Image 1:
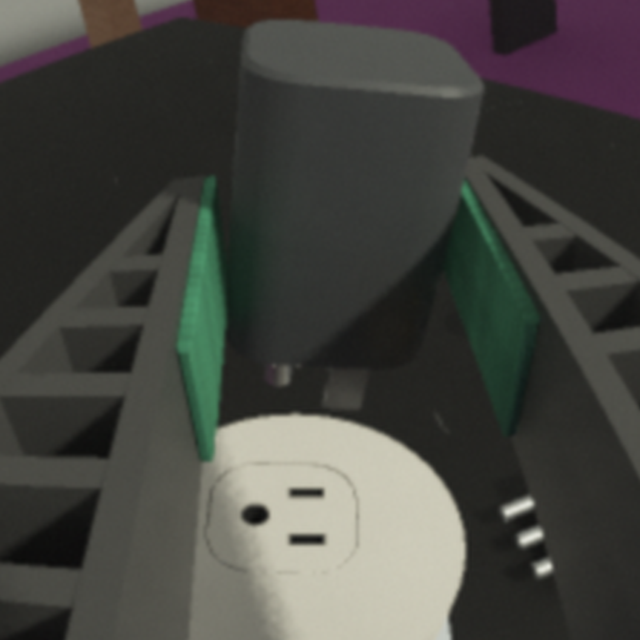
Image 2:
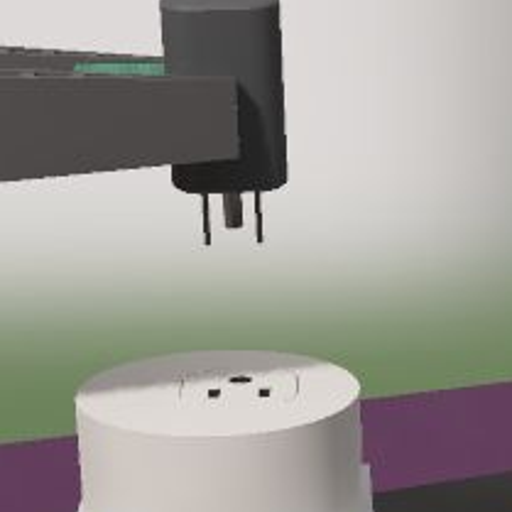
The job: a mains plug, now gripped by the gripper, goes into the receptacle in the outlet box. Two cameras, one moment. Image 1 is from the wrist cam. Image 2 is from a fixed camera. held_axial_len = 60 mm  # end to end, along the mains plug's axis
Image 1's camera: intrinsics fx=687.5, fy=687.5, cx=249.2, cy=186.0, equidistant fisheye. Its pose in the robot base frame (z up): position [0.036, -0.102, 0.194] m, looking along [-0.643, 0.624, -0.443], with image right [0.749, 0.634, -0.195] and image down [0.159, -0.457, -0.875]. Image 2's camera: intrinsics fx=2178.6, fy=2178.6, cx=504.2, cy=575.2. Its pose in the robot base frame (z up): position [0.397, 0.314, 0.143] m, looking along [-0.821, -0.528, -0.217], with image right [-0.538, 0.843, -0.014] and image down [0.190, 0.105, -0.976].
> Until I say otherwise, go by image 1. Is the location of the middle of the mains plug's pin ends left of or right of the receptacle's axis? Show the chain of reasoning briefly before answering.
Leading end at [309, 380], receptacle at [282, 515]
Gap along the axis ≈ 40.9 mm
Pushed straight in, it lands at [302, 513]
Its miss has a component of 20.0 px right
Scale that way ≈ 4.63 px/mm
Offset = 20.0 / 4.63 = 4.3 mm
=> Right

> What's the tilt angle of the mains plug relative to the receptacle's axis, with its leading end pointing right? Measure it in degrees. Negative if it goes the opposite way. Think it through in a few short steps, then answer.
Leading end at [309, 380]
50 mm back along its center line: [350, 116]
If it were straight, that would be at [318, 113]
The difference has a component of 31.8 px right
At about 7.16 px/mm, that's 31.8 / 7.16 = 4.4 mm
Its tail end leans asin(4.4 / 50) = 5° that way, so its leading end points left
=> -5

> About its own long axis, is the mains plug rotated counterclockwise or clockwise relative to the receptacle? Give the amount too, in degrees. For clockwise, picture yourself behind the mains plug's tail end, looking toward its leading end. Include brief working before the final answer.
Across its leading end, its midline runs from [263, 377] to [355, 382]
Matched to the receptacle, that would run from [263, 376] to [355, 383]
So it's rolled about 2° counterclockwise
=> Counterclockwise, 2°
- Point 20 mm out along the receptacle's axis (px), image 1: [283, 457]
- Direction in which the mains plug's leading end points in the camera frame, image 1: [-0.07, 0.88, 0.47]
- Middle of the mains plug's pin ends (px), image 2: [233, 234]
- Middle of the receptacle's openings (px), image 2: [239, 386]
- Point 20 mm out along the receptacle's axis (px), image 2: [236, 311]
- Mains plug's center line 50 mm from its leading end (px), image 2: [222, 32]
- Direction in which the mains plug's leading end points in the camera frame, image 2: [0.00, 0.89, 0.46]
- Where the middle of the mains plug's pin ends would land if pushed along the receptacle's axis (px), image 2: [241, 392]
